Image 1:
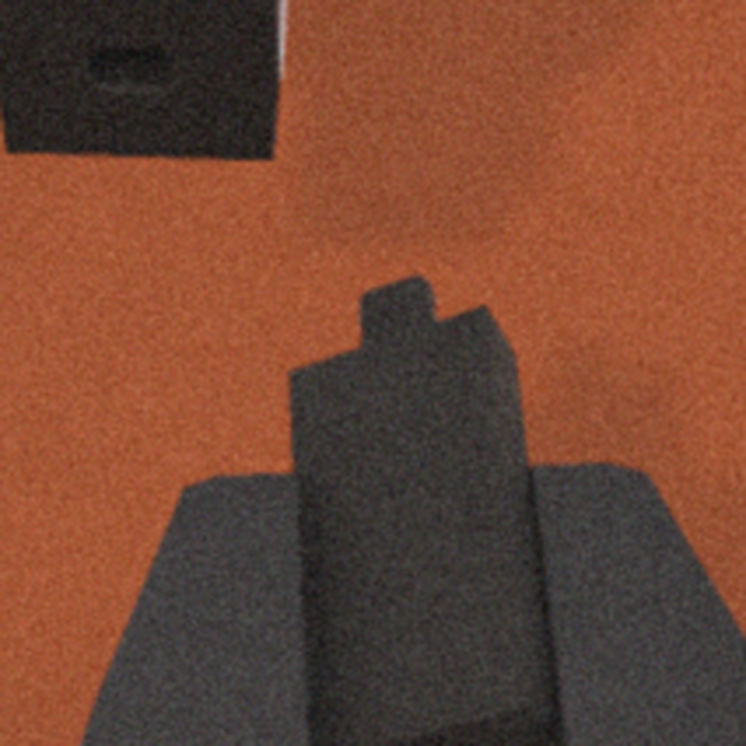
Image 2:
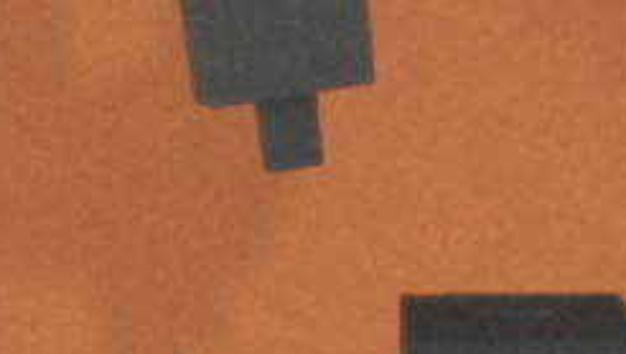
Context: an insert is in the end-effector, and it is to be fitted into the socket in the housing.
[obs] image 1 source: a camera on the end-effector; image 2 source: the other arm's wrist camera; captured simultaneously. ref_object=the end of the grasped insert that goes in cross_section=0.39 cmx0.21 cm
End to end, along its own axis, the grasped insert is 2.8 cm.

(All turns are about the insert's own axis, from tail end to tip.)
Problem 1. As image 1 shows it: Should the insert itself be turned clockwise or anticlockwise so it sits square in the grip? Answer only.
Clockwise
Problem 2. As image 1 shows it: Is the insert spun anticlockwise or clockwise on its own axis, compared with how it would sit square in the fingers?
Anticlockwise
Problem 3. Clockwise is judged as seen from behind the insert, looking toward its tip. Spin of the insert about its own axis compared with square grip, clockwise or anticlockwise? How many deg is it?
Anticlockwise, 25.0°
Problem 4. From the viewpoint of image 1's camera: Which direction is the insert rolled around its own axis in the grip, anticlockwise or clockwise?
Anticlockwise
